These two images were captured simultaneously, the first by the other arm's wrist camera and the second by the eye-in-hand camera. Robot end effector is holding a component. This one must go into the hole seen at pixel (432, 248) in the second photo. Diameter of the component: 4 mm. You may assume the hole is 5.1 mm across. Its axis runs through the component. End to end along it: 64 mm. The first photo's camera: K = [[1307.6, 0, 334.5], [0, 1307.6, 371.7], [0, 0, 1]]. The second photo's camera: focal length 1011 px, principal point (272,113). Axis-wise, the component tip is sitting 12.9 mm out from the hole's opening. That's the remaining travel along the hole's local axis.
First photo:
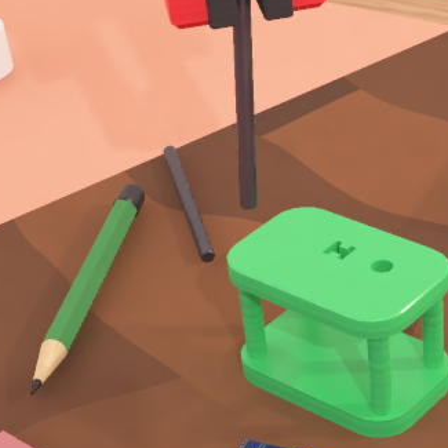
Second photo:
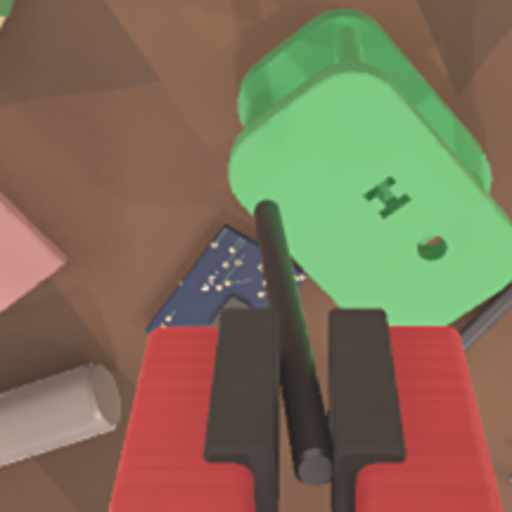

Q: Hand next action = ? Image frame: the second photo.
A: Swing the component's back end 6° to the left and 7° further from the camera, pivoting on its tip. Shift the component 25.4 mm to the right and 16.9 mm further from the camera. Then slide it straight in.

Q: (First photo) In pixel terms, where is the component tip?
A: (248,207)

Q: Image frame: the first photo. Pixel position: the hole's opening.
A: (382,266)

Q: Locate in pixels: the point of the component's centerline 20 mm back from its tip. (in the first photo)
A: (245,122)

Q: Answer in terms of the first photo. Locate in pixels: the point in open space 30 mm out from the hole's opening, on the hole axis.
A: (375,149)

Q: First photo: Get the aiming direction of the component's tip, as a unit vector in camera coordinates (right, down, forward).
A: [0.00, 0.86, 0.50]

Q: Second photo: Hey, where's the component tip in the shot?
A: (266,210)

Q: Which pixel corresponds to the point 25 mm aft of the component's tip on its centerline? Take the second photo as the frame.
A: (280,281)

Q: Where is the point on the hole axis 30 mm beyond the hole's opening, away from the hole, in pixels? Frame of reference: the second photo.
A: (458,358)

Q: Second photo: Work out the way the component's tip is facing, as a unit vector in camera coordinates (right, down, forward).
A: [-0.07, -0.27, 0.96]

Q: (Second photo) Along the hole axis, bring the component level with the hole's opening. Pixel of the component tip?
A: (268,172)

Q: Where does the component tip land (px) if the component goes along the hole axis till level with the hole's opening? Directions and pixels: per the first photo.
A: (254,254)

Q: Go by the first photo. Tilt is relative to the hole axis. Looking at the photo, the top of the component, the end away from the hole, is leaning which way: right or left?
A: right

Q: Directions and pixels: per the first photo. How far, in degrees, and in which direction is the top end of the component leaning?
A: 4° to the right

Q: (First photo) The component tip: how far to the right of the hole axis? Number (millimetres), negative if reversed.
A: -28.9

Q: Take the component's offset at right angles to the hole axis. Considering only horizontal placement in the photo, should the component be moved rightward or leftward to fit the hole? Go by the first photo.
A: It should be moved rightward.
